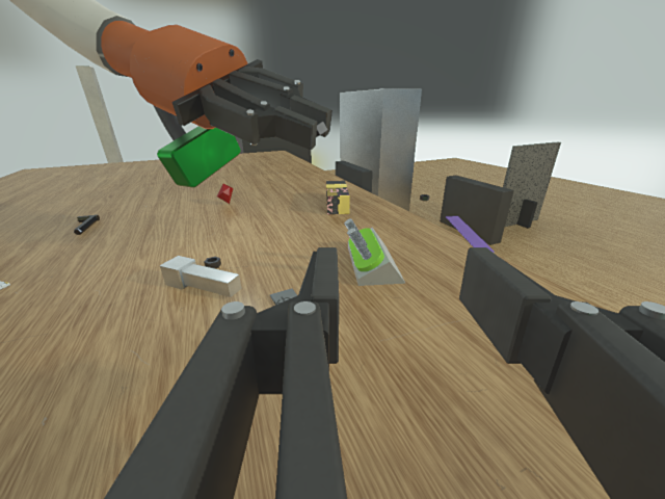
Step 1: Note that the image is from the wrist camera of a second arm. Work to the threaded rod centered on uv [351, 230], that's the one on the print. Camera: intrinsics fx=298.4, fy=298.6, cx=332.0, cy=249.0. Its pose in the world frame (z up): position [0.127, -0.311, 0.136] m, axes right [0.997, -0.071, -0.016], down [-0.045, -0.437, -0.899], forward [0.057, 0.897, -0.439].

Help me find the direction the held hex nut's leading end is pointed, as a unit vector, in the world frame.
[0.49, -0.03, -0.87]
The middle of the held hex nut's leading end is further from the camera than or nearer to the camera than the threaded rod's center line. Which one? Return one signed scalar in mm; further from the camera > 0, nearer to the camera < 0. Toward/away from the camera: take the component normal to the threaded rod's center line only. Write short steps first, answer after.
Leading end at (320, 134), threaded rod at (351, 230)
Gap along the axis ≈ 73.2 mm
Pushed straight on, it lands at (366, 213)
Its miss has a component of 6.5 px further from the camera
Scale that way ≈ 0.46 px/mm
Offset = 6.5 / 0.46 = 14.1 mm
Answer: 14.1
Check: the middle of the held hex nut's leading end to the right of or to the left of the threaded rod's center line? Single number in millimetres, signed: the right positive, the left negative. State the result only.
18.3
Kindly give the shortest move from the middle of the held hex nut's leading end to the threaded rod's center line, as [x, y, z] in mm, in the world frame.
[-15.1, -15.2, -8.9]
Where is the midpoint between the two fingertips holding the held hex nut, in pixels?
(321, 129)
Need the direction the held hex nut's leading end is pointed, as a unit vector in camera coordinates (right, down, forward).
[0.50, 0.78, 0.39]
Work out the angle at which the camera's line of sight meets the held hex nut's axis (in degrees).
86 degrees
